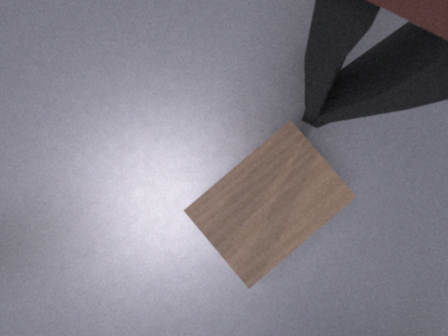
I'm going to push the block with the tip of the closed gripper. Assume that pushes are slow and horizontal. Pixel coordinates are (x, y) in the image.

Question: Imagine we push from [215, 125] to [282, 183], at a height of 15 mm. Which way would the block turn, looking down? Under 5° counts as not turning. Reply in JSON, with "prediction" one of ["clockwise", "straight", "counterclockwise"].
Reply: {"prediction": "clockwise"}
